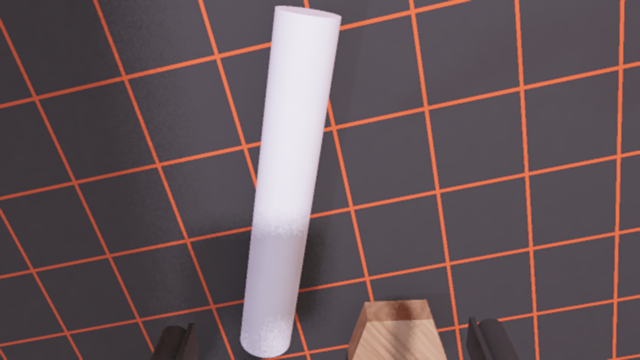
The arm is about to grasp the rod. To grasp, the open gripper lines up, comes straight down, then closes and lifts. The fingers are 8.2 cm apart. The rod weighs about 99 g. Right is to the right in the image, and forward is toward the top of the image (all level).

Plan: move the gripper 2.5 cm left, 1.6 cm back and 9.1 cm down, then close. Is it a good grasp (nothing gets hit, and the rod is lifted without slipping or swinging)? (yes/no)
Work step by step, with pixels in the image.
Open fingertips: (192, 232) and (361, 228)
Their height above the table: 2.5 cm
Way in: clear.
The fingers overlap it by 0.3 cm from their tips.
They meet a corner or a slope.
That's too steep for friction to hold.
Answer: no
